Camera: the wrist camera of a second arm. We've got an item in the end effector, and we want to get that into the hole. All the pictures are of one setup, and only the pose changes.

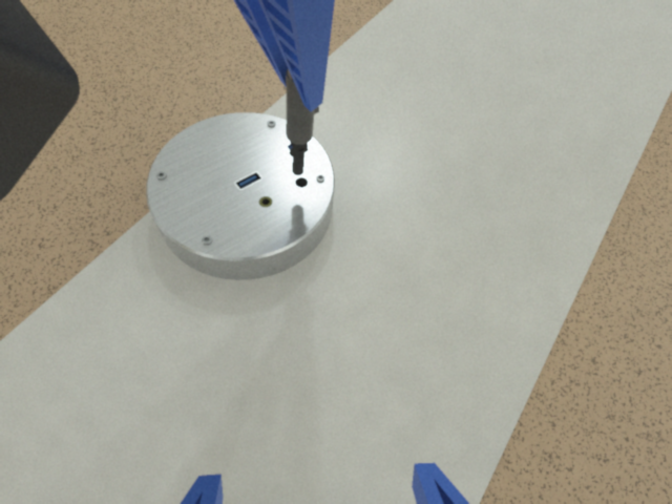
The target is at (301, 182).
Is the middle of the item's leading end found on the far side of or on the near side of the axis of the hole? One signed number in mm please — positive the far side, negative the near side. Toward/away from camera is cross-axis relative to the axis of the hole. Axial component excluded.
-4.4

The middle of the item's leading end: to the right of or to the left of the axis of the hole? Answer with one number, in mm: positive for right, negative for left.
-1.8

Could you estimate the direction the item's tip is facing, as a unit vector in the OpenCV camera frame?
[-0.10, 0.52, 0.85]

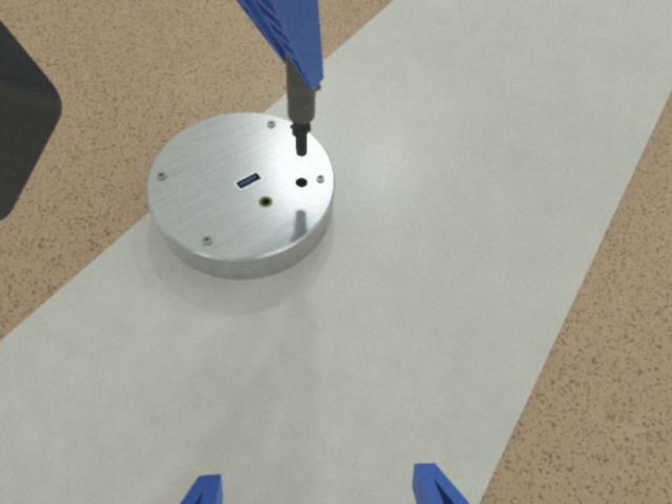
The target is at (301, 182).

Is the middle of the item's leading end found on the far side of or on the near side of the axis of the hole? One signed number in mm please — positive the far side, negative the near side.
0.0

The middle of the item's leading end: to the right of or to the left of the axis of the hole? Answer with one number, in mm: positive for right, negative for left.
0.0

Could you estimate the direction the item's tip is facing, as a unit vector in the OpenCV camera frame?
[-0.06, 0.49, 0.87]

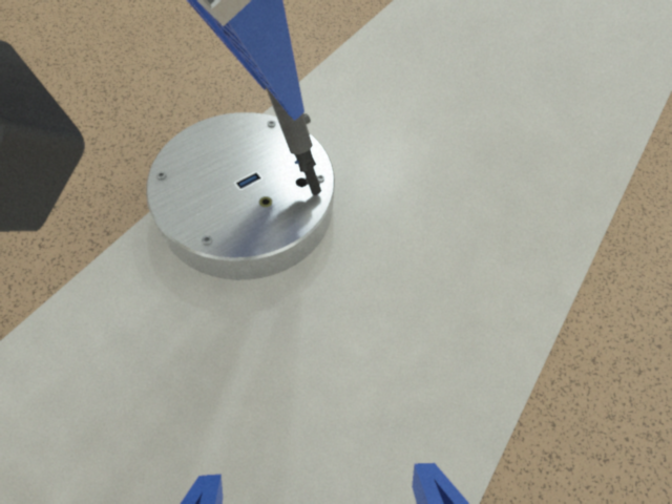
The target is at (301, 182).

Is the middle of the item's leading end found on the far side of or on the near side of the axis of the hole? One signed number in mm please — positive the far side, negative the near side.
-8.2

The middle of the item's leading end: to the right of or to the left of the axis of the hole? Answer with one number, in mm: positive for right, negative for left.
7.9

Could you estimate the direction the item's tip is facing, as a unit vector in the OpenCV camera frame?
[0.28, 0.78, 0.56]

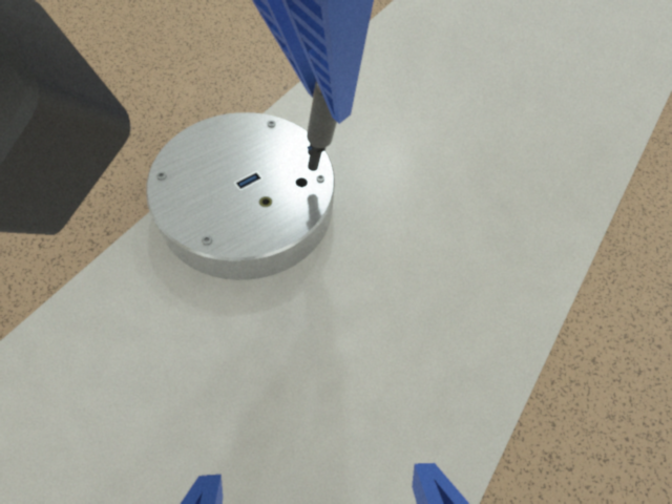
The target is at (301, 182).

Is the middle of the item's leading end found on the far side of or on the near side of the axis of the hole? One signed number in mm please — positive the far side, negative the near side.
0.8

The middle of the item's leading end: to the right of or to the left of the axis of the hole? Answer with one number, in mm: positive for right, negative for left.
5.6

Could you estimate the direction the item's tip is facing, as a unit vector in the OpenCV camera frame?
[-0.17, 0.38, 0.91]
